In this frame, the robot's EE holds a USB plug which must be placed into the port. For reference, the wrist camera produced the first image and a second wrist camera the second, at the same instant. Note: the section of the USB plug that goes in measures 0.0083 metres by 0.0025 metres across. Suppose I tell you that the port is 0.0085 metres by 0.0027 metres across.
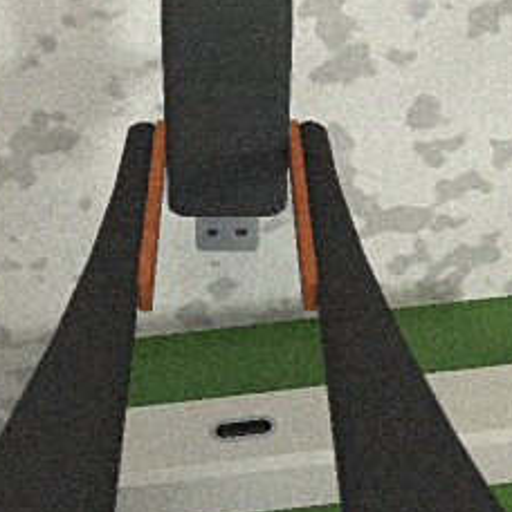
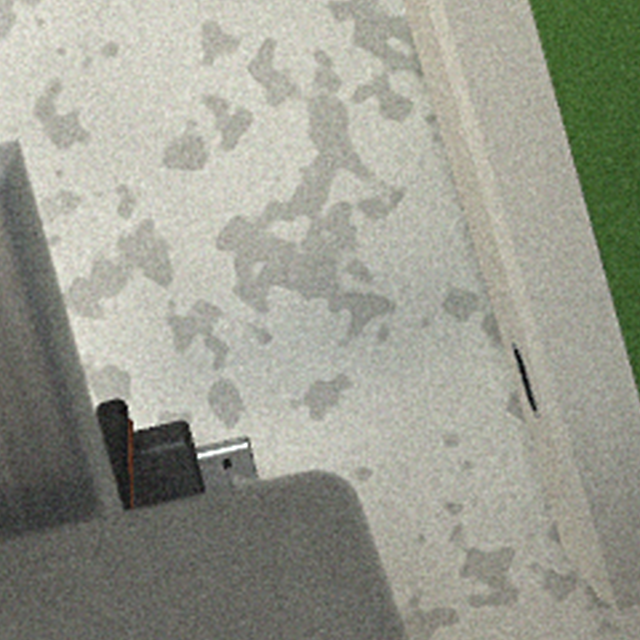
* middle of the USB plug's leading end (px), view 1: [227, 247]
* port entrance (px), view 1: [243, 428]
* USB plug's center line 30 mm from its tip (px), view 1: [226, 40]
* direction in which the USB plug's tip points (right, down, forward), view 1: [0.01, 0.85, 0.53]
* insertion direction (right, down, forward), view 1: [0.07, 0.83, 0.56]
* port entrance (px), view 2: [525, 380]
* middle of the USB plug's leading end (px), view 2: [255, 465]
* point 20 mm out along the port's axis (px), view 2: [372, 429]
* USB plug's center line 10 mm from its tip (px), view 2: [178, 483]
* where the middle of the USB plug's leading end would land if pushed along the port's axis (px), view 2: [525, 380]
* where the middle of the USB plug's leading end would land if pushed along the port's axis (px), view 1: [243, 428]
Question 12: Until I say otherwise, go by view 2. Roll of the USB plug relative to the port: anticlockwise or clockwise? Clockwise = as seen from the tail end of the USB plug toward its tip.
clockwise
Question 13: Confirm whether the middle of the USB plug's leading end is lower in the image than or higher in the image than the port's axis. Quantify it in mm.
0.0 mm
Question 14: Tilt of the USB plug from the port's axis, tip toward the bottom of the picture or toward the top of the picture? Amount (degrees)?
down, 4 deg
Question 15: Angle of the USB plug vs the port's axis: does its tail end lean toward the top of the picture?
yes
